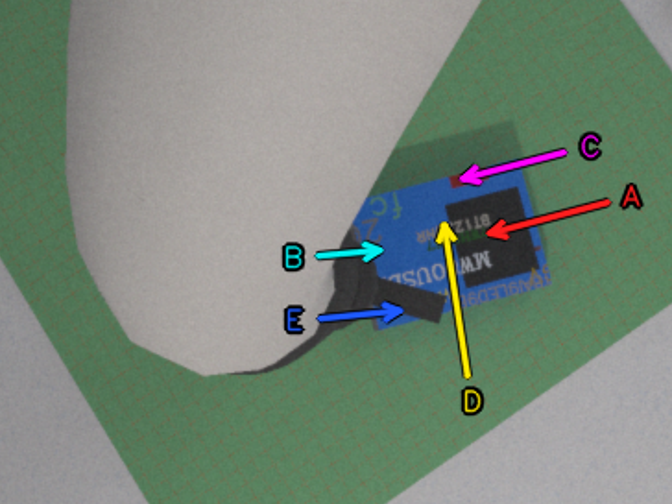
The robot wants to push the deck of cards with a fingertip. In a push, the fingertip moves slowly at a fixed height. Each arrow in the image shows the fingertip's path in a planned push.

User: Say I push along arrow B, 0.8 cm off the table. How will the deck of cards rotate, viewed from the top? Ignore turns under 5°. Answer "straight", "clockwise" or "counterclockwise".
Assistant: straight
